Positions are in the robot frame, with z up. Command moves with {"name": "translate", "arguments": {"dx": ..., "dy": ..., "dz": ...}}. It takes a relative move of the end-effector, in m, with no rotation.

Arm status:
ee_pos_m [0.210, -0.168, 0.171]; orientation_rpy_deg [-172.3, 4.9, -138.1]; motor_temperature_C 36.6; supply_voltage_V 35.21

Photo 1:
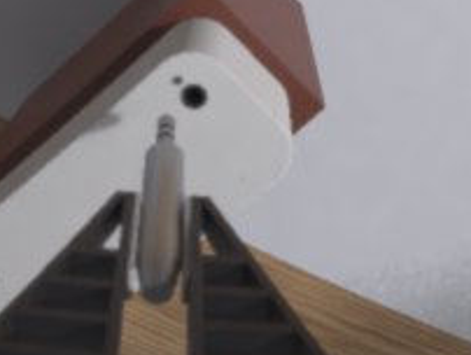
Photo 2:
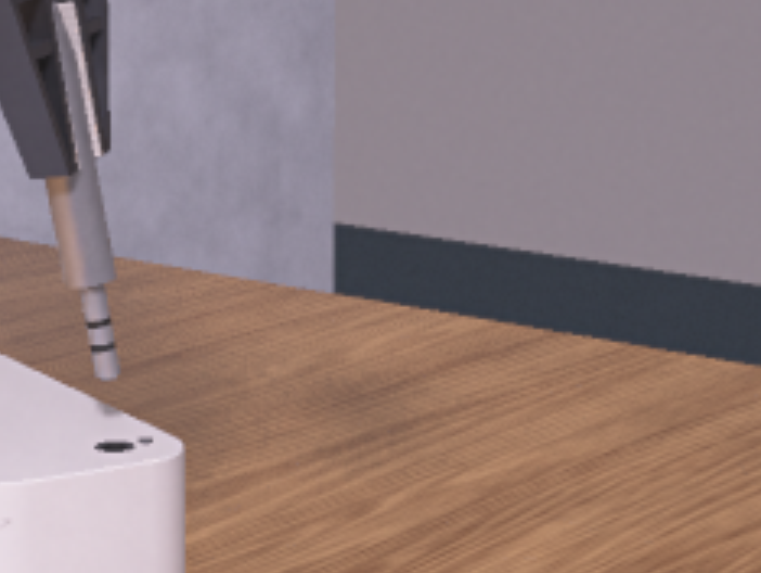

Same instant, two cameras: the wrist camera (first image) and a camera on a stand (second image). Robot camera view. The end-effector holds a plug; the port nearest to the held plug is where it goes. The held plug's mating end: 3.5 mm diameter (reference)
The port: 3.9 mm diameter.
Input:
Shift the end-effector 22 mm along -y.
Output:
{"name": "translate", "arguments": {"dx": 0.000, "dy": -0.022, "dz": 0.000}}
